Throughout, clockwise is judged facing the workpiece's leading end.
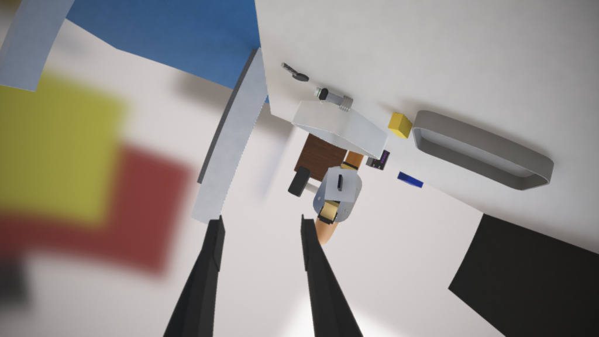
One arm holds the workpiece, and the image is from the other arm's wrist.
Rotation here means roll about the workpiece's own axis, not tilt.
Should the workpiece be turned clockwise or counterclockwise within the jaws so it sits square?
clockwise
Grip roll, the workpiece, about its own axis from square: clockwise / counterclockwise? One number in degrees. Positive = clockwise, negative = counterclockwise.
-17.7
